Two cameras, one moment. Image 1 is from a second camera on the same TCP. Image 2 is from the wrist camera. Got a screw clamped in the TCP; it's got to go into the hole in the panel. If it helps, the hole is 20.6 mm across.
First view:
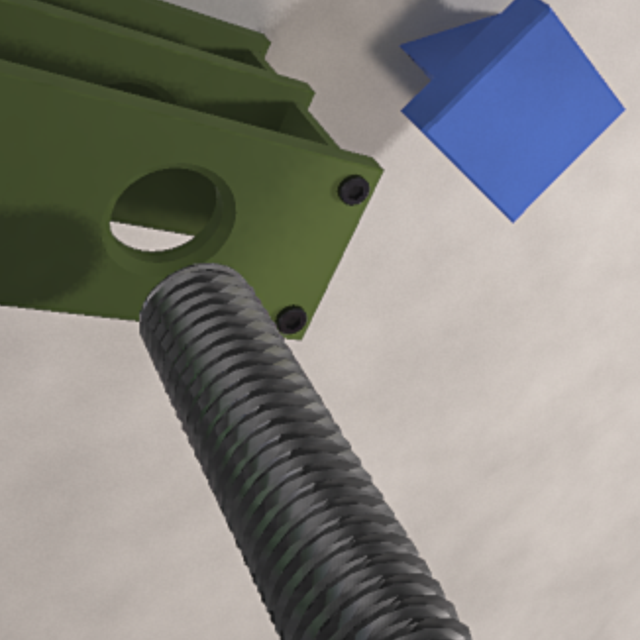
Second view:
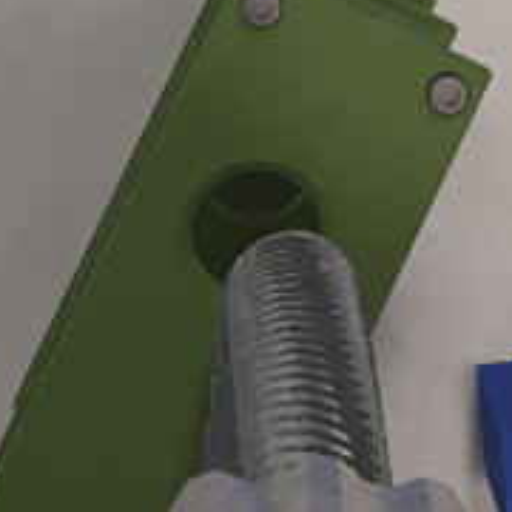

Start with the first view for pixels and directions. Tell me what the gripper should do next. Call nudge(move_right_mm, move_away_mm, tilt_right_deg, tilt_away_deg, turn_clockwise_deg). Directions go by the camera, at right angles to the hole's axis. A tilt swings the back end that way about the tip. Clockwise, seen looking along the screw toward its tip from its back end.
nudge(2.8, -4.7, -2, 0, 0)
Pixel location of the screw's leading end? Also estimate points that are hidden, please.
(195, 308)
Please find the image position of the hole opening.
(170, 221)
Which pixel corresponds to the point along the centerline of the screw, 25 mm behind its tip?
(241, 393)
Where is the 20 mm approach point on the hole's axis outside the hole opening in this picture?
(199, 277)
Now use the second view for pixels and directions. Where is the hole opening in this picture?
(256, 240)
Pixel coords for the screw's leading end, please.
(293, 298)
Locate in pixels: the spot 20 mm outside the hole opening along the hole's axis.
(255, 285)
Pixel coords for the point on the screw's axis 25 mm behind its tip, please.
(294, 365)
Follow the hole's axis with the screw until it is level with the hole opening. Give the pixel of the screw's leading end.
(290, 248)
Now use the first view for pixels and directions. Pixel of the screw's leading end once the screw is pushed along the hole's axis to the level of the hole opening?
(165, 246)
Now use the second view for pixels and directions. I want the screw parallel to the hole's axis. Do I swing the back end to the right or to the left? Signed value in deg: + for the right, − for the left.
1
